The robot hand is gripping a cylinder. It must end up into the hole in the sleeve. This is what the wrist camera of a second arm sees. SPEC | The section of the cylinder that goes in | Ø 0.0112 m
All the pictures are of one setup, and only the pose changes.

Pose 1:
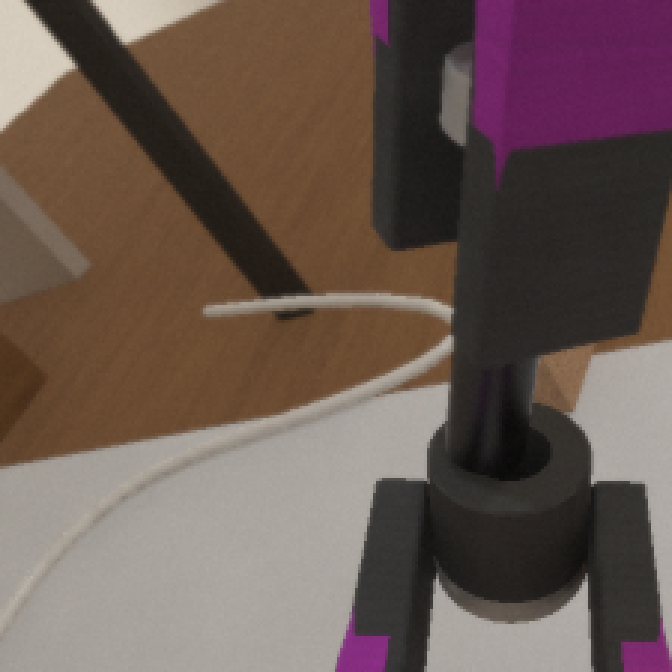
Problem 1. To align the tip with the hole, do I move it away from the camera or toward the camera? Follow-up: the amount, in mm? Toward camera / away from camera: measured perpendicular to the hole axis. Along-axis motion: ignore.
away, 0.3 mm
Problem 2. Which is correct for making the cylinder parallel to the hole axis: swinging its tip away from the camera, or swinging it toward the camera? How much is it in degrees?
toward, 1°
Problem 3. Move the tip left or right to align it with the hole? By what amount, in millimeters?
right, 3.4 mm
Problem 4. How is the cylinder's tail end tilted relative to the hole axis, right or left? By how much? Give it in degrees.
right, 6°
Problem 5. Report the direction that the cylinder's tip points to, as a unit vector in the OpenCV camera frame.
[-0.09, 0.83, 0.56]

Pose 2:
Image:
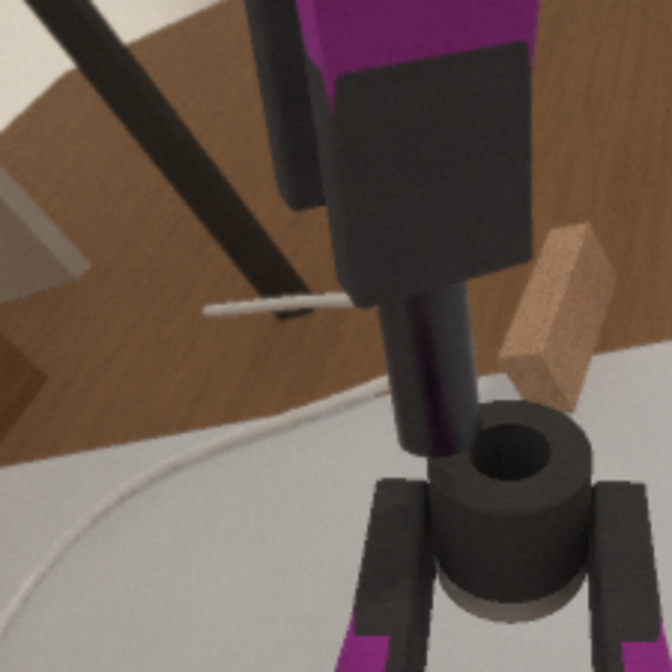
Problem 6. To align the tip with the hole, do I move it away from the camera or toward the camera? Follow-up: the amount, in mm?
away, 3.8 mm
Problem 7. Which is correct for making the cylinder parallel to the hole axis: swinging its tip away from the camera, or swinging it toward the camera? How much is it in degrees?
away, 8°
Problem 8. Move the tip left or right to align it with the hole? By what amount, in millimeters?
right, 9.3 mm
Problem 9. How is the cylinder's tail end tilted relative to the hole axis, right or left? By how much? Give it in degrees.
left, 3°
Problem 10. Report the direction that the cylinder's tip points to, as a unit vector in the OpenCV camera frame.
[0.09, 0.90, 0.43]

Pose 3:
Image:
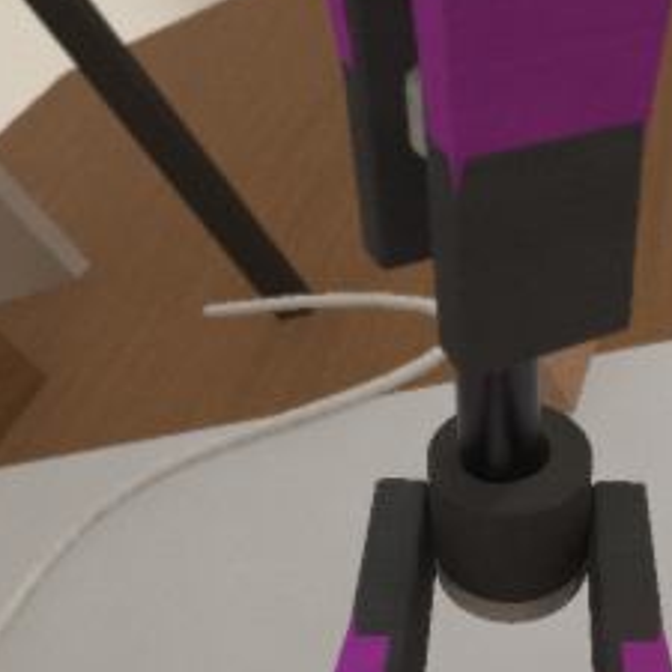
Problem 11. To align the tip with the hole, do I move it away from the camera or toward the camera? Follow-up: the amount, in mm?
away, 0.9 mm
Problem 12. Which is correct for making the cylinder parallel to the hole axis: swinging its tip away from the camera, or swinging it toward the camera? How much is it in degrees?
0°
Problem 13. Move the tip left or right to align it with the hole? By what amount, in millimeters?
right, 1.4 mm
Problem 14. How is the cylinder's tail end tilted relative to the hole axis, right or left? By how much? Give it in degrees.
0°
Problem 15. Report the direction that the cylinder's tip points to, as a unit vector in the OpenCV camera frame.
[0.02, 0.84, 0.55]

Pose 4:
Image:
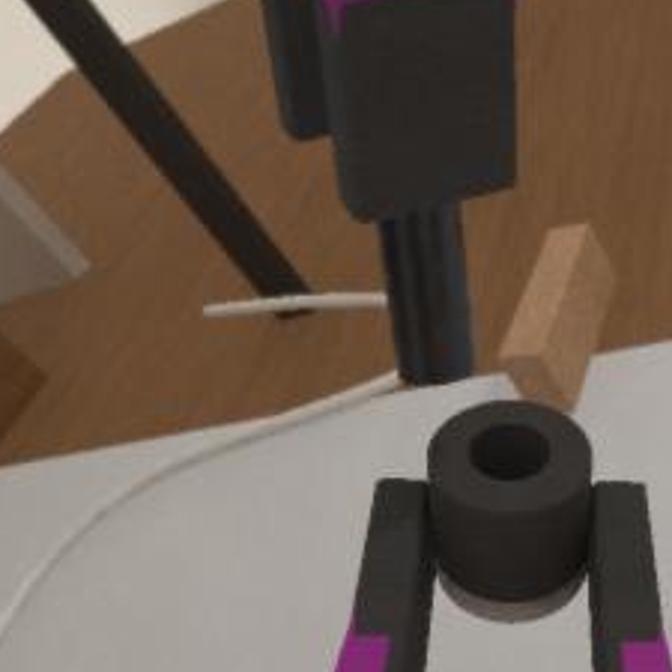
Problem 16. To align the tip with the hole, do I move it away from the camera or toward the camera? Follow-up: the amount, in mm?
toward, 5.5 mm
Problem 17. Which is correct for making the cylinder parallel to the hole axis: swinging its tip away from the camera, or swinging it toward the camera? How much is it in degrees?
away, 16°
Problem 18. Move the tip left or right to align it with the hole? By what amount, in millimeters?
right, 9.4 mm
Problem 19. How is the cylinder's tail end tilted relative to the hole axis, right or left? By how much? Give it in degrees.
left, 4°
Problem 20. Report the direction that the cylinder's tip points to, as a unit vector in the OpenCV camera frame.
[0.10, 0.95, 0.30]

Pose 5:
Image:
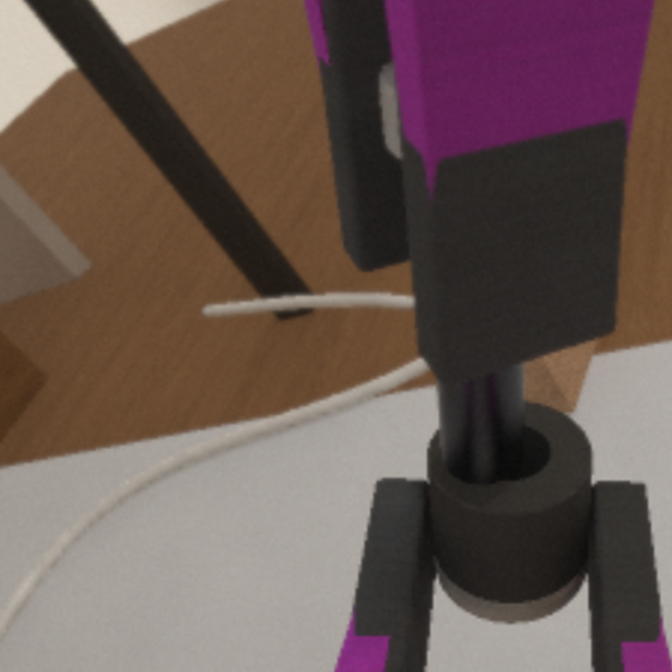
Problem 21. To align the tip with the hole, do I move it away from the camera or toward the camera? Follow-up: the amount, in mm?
away, 2.1 mm
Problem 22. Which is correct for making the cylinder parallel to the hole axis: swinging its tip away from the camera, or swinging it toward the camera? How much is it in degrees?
toward, 2°
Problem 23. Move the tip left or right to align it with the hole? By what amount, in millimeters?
right, 3.6 mm
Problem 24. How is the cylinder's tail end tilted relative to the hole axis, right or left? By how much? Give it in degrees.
0°
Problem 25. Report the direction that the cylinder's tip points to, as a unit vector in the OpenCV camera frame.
[0.03, 0.82, 0.57]

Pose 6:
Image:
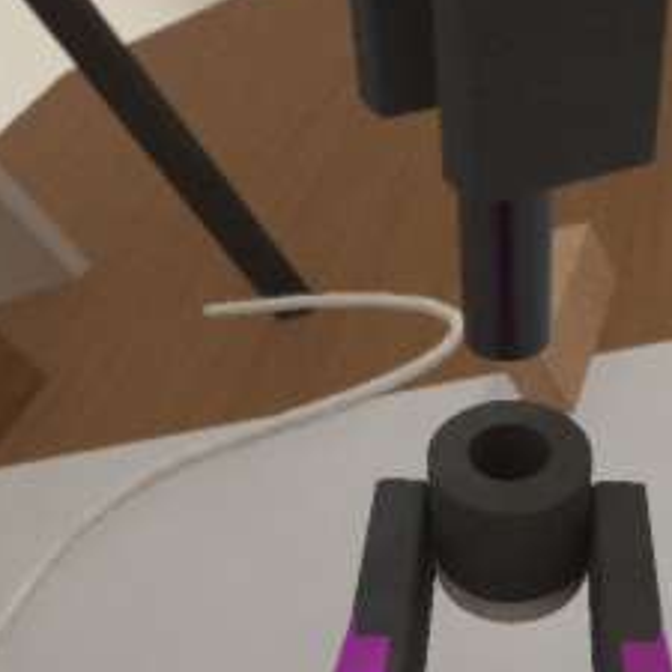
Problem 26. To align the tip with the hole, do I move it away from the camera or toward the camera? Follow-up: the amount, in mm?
0.0 mm
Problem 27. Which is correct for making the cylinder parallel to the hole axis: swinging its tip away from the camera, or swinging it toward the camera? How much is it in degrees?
0°
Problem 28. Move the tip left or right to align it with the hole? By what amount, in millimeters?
0.0 mm
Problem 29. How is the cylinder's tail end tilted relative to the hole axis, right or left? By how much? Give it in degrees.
0°
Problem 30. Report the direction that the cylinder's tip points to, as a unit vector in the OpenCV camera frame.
[0.02, 0.84, 0.55]

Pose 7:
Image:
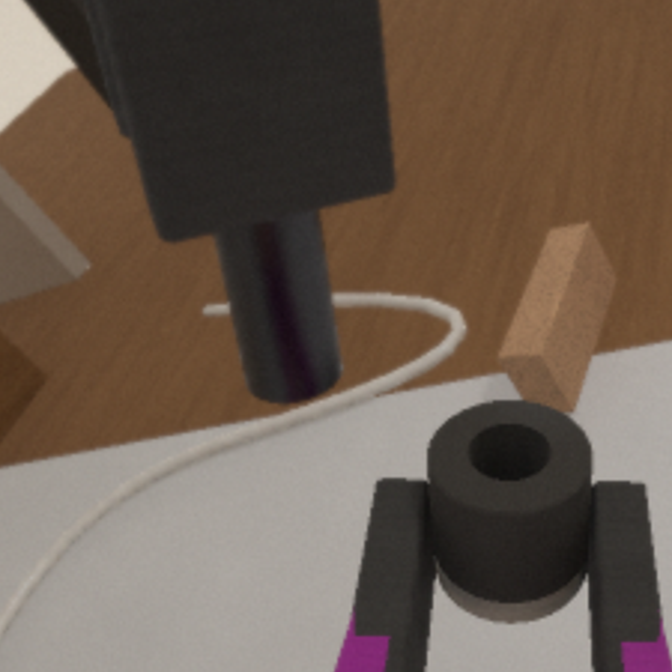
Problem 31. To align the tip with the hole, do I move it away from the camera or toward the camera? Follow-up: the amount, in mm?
away, 6.8 mm
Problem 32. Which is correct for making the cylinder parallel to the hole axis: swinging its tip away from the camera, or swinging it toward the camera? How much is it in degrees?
0°
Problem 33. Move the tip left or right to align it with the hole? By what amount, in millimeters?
right, 26.2 mm
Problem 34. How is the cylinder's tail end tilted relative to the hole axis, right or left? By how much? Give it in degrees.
0°
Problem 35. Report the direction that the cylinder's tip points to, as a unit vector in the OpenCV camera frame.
[0.02, 0.84, 0.55]

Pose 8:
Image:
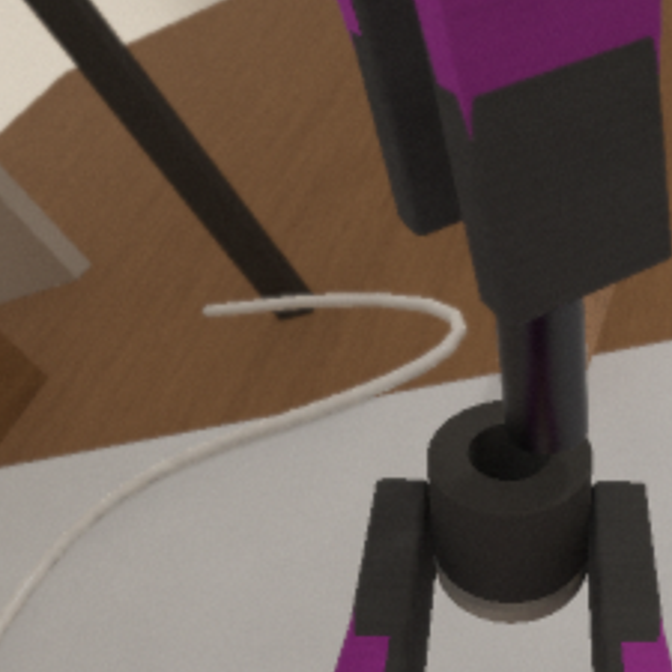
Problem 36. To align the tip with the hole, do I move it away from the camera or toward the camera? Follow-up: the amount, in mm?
away, 1.7 mm
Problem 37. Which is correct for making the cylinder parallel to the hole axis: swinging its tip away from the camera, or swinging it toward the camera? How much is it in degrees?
away, 5°
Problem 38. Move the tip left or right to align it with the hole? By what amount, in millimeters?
left, 5.1 mm
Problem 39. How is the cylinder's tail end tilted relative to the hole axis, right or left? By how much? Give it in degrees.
left, 3°
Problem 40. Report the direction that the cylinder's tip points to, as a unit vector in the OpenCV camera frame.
[0.08, 0.88, 0.47]
